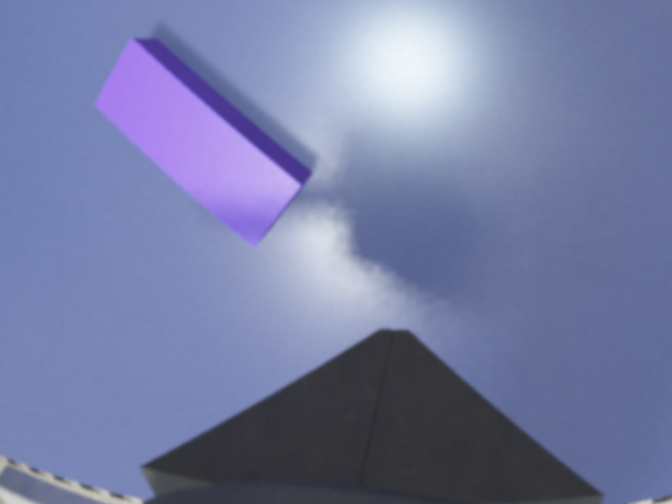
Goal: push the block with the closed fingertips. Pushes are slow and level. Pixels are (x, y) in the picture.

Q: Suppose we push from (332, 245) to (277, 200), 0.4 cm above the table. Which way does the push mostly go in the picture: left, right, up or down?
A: left

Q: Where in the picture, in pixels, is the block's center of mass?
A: (199, 137)

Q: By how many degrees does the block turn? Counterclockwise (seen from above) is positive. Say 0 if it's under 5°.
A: 0
